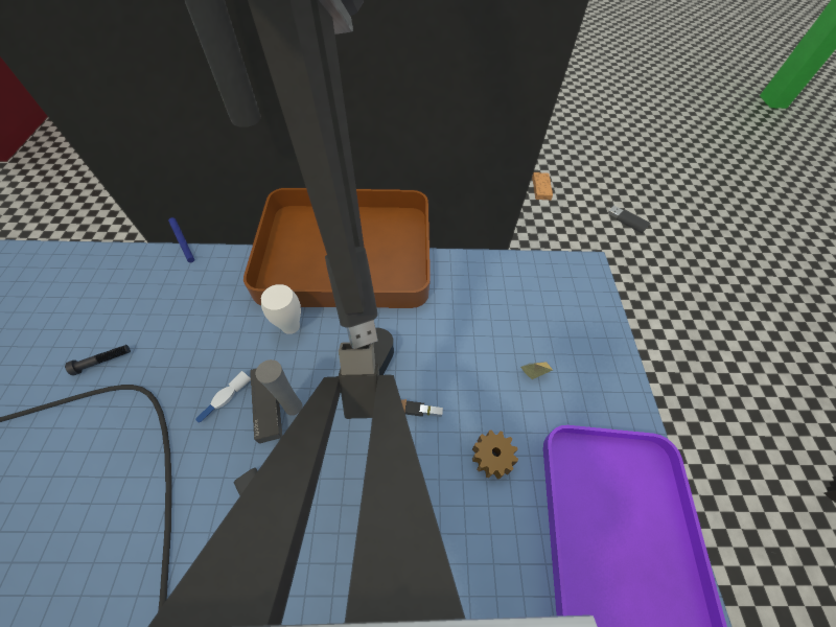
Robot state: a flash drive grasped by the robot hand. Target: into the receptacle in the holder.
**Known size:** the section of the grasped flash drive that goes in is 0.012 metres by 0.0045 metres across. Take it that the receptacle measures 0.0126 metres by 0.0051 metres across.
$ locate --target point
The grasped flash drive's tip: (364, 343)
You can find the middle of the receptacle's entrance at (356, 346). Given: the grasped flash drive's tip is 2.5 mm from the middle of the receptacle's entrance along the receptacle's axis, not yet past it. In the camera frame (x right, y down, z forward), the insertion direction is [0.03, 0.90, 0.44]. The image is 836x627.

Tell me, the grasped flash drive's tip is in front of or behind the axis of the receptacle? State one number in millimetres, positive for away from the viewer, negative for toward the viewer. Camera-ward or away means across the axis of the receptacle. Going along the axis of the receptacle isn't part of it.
-3
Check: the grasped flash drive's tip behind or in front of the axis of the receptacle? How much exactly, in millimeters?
in front, 3 mm
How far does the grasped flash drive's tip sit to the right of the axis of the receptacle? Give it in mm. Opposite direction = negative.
+4
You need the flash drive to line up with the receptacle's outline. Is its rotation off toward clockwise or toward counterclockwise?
It's off toward counterclockwise.
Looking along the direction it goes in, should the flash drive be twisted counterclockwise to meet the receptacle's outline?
No.
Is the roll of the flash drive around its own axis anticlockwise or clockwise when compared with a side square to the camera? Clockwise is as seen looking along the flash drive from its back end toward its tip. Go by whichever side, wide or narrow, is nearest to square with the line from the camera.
anticlockwise
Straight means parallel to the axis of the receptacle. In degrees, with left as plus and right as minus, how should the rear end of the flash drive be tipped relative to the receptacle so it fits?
-5°
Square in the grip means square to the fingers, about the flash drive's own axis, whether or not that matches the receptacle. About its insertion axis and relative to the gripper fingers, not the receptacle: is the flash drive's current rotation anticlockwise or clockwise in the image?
anticlockwise
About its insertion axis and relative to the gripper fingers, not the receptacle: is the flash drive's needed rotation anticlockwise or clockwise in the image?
clockwise
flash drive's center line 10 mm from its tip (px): (360, 324)
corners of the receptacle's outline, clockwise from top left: (343, 343), (370, 343), (369, 348), (341, 349)
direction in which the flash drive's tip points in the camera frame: [0.12, 0.89, 0.45]
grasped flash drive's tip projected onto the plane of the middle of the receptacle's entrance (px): (364, 348)
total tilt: 5°
